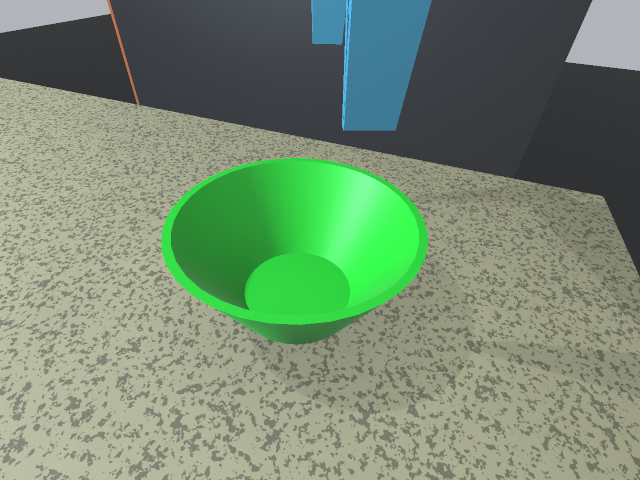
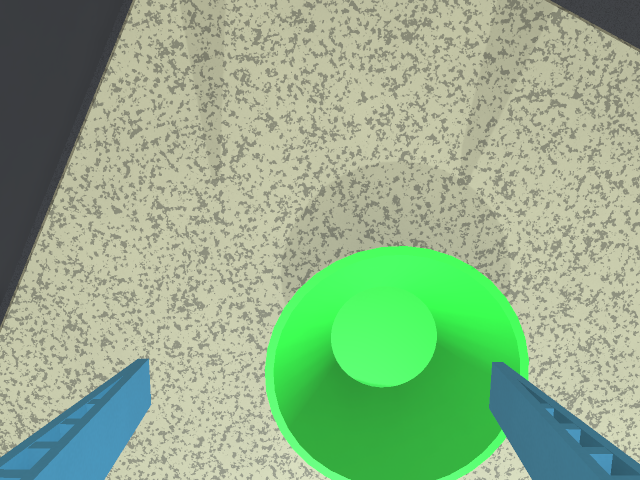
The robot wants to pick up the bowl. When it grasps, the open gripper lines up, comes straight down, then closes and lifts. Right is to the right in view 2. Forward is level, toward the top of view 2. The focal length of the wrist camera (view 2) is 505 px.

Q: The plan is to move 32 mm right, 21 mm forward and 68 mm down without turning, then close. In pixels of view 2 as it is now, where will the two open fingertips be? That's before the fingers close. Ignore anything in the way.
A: [275, 265] and [517, 267]

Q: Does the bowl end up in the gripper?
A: No
